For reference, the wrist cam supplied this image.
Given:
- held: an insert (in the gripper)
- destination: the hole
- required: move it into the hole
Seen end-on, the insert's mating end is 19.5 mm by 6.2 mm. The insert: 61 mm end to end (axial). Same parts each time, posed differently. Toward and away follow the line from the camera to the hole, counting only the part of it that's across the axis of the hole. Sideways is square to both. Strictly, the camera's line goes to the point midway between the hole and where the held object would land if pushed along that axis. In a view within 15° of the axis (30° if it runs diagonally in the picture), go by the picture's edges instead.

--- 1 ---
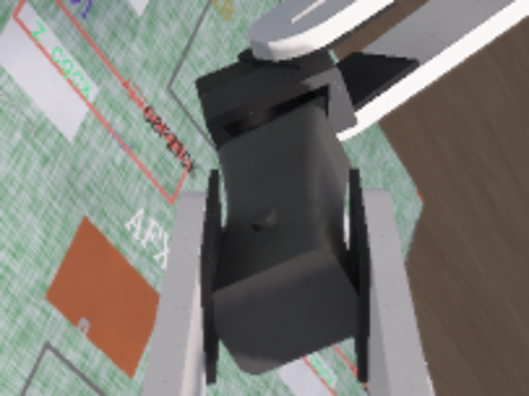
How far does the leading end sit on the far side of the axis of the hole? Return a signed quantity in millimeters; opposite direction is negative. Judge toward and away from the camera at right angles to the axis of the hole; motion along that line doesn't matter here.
0.5

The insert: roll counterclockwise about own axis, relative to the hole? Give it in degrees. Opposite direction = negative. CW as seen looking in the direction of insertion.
7

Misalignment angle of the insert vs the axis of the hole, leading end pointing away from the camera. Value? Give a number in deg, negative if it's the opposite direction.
0
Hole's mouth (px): (282, 123)
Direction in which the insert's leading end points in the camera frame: [-0.01, -0.48, 0.88]

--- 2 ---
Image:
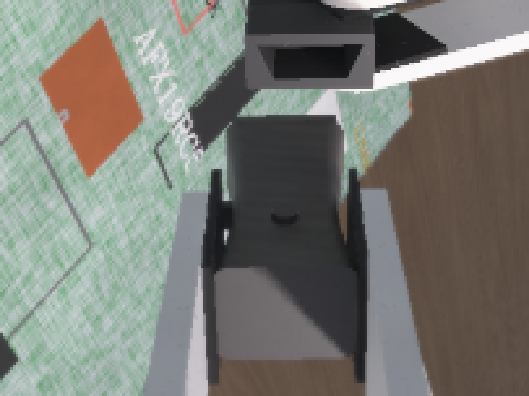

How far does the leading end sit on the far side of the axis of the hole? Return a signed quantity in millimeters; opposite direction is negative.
-0.8

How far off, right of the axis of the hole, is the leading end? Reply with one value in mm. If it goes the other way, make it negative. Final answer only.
-4.9

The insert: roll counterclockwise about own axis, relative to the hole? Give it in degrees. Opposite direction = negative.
0

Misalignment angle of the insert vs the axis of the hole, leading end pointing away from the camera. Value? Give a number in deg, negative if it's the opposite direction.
6
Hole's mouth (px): (309, 62)
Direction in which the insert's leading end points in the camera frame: [-0.01, -0.48, 0.88]

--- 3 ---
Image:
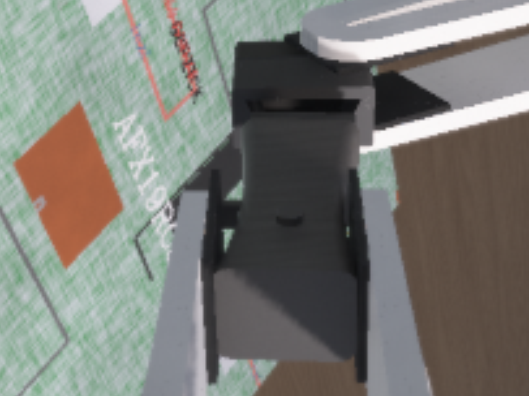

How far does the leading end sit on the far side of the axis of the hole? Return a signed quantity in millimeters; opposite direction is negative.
-0.1

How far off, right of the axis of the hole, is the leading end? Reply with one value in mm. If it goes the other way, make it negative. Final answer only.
0.0

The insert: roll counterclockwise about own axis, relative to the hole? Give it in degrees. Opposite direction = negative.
0

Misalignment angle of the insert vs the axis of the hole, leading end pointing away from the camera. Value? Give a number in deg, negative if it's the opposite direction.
0
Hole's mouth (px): (303, 118)
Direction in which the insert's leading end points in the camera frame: [0.05, -0.50, 0.87]

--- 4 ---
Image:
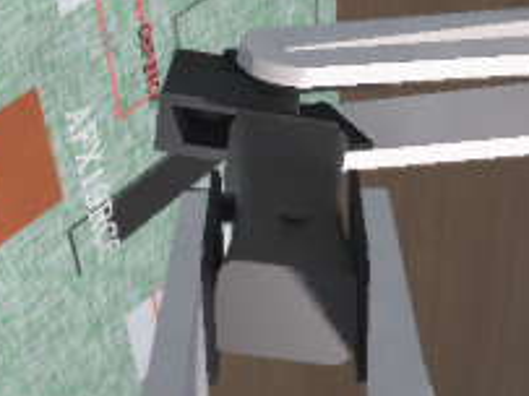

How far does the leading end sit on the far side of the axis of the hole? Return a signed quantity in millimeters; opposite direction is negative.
-5.5

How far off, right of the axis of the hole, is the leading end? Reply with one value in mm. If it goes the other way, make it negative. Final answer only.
11.2

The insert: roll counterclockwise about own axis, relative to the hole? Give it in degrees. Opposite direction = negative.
-1

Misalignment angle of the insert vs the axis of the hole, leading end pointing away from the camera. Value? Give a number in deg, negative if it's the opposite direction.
0
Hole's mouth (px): (225, 131)
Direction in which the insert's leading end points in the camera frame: [-0.01, -0.48, 0.88]
